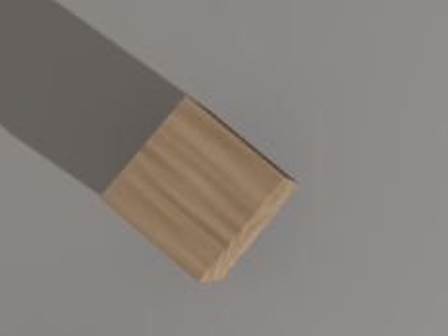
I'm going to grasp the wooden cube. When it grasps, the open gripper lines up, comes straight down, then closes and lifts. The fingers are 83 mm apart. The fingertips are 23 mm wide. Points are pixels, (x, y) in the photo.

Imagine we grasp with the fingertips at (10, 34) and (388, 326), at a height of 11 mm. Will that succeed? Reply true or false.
true
